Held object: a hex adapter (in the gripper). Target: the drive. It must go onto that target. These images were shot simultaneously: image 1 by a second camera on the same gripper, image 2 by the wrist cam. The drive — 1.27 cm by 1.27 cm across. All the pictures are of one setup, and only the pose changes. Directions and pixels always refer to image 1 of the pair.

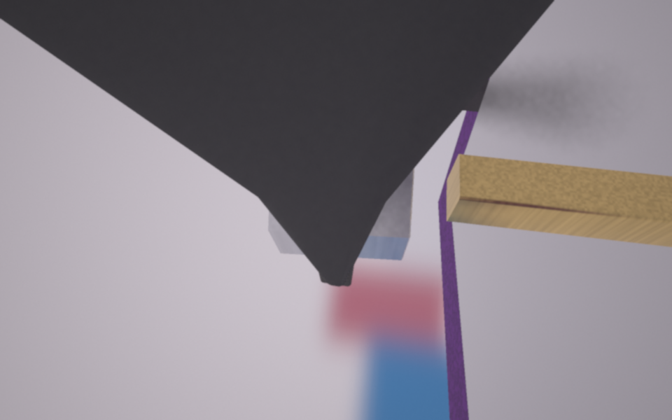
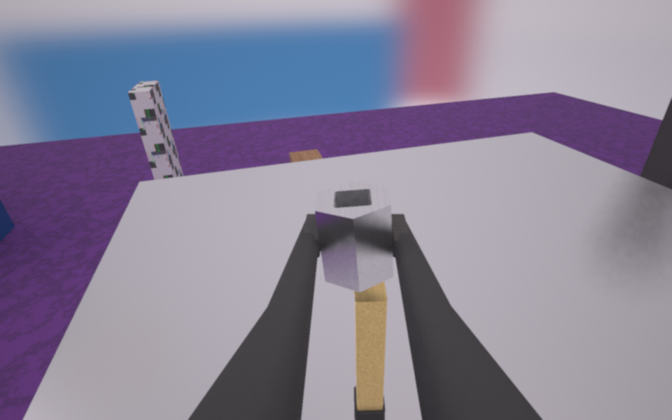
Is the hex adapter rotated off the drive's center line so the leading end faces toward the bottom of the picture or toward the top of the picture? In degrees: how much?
up, 4 degrees
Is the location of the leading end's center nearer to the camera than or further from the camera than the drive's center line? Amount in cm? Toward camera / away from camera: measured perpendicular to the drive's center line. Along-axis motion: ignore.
nearer, 0.2 cm
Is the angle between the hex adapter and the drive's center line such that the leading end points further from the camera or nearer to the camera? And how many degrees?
further, 1 degree
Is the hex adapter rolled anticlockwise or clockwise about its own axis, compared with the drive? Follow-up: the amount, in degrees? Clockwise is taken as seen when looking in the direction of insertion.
clockwise, 1 degree
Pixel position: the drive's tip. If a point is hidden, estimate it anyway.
(452, 188)

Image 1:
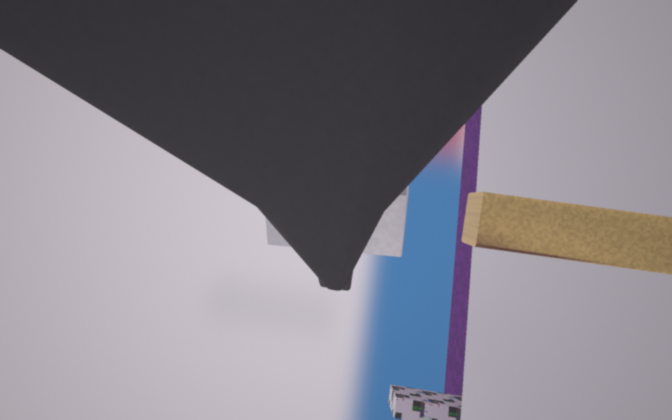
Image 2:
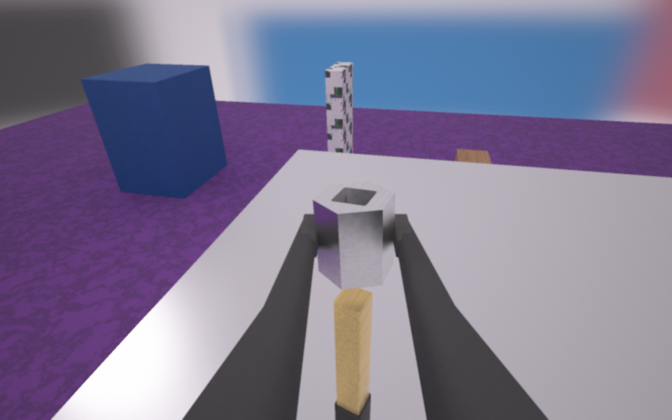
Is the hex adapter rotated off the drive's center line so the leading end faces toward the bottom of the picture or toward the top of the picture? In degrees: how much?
up, 3 degrees
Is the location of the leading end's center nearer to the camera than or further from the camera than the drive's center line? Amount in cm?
0.0 cm
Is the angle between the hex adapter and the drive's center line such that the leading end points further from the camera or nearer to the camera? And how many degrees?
nearer, 3 degrees
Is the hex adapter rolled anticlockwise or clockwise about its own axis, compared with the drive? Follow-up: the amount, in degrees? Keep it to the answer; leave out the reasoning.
anticlockwise, 5 degrees
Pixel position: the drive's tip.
(471, 218)

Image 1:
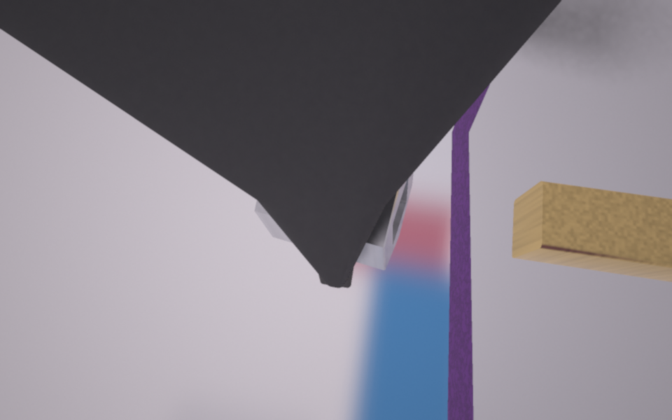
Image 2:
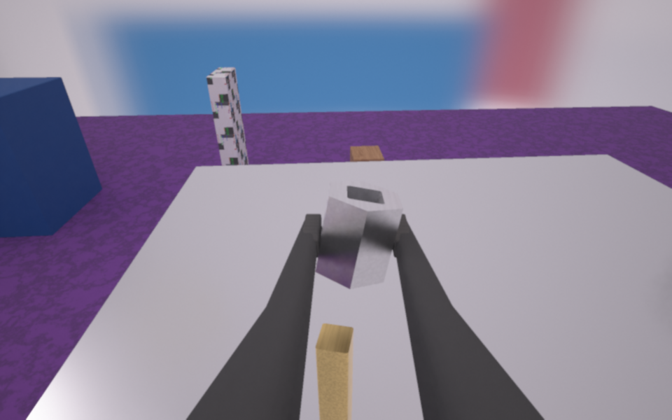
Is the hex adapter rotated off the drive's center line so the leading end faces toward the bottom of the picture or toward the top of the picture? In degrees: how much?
down, 6 degrees
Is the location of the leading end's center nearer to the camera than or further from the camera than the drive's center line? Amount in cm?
further, 1.5 cm
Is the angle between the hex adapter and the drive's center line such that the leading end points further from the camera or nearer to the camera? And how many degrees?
nearer, 11 degrees
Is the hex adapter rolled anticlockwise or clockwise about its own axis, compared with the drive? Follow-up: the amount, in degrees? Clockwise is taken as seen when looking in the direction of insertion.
anticlockwise, 10 degrees
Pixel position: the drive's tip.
(526, 221)

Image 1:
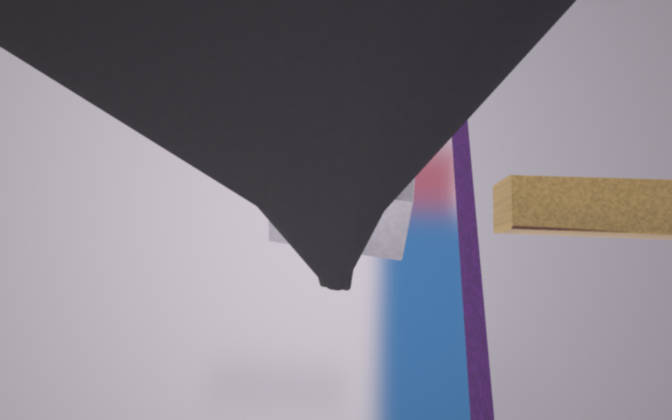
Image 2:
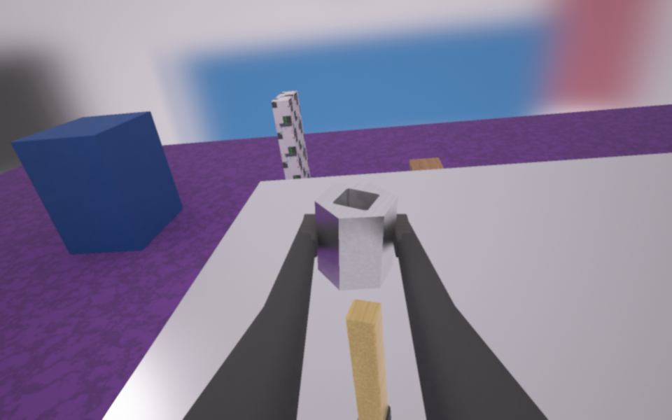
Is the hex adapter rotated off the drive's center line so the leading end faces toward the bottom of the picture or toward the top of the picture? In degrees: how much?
down, 6 degrees
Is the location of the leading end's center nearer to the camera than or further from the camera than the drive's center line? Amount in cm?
nearer, 0.1 cm
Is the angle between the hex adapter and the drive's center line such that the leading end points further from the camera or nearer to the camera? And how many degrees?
0 degrees
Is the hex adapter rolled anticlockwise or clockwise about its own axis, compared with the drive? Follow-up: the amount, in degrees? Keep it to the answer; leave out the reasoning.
clockwise, 6 degrees
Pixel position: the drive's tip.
(501, 205)

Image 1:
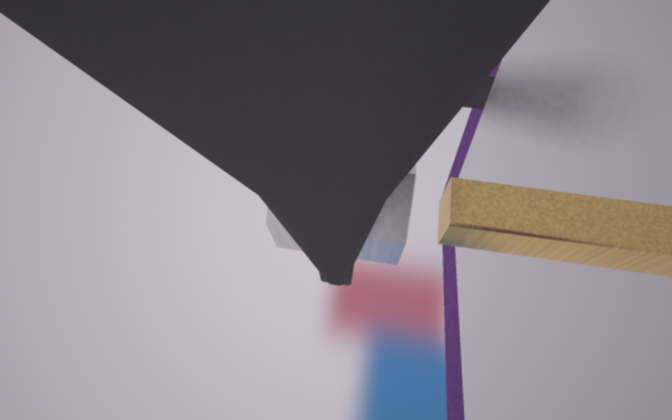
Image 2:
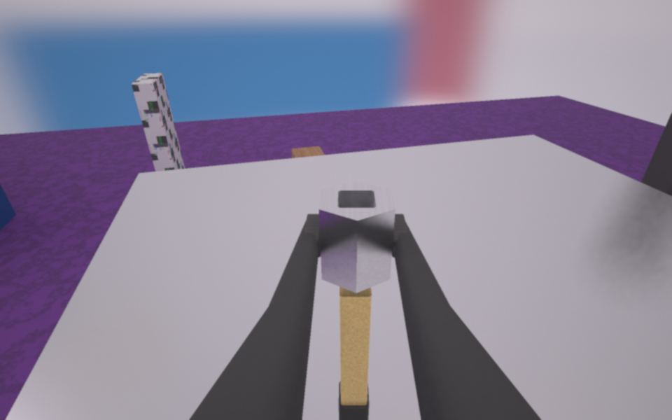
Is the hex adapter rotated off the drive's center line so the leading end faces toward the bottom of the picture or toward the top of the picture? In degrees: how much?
0 degrees
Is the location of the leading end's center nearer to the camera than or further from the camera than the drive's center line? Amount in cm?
0.0 cm
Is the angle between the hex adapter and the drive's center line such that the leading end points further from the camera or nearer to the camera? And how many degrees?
0 degrees
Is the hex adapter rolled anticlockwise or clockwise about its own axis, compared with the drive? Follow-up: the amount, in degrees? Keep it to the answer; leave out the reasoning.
0 degrees
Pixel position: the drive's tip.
(444, 211)

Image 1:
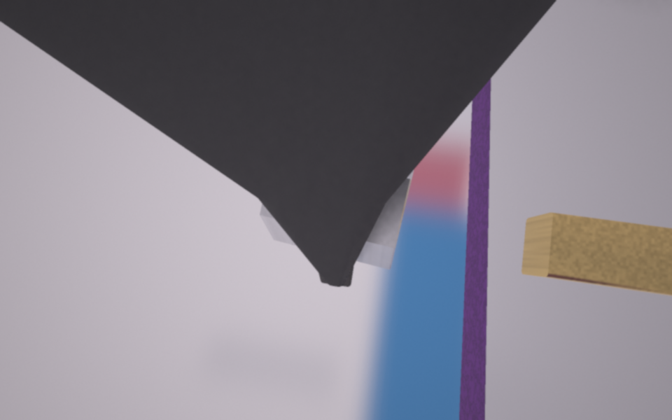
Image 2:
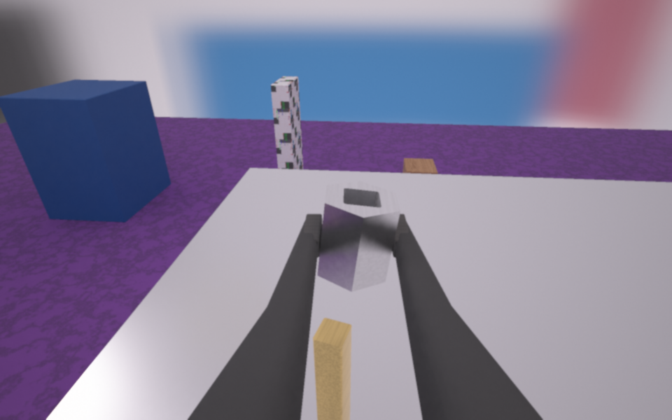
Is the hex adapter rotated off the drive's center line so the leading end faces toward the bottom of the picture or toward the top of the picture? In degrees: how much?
down, 5 degrees
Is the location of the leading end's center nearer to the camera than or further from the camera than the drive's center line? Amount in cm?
further, 1.0 cm
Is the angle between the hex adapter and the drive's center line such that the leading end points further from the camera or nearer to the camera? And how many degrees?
nearer, 4 degrees
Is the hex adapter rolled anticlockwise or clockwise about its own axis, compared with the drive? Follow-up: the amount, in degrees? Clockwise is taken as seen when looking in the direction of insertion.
anticlockwise, 19 degrees
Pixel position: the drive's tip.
(536, 245)
